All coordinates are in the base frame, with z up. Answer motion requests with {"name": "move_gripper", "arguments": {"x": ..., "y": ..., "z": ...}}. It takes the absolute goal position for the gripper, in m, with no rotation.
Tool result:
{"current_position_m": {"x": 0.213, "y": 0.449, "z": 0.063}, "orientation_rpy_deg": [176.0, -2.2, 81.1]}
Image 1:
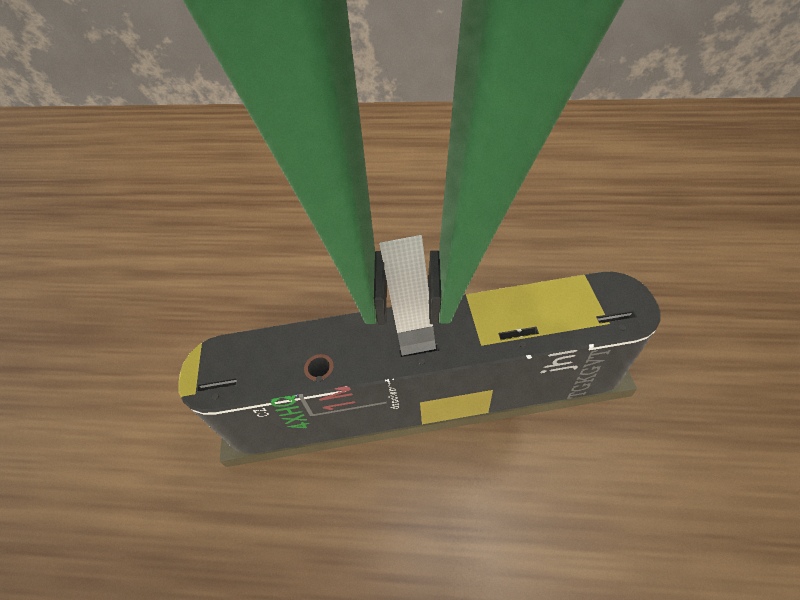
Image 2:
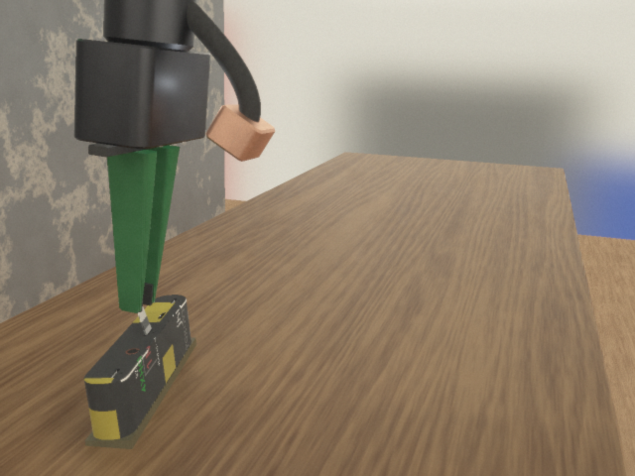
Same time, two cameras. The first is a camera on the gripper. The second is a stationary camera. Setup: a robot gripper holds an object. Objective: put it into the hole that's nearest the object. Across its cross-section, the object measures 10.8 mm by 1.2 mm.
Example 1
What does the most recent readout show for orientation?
[176.0, -2.2, 81.1]
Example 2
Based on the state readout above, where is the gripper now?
{"x": 0.213, "y": 0.449, "z": 0.063}
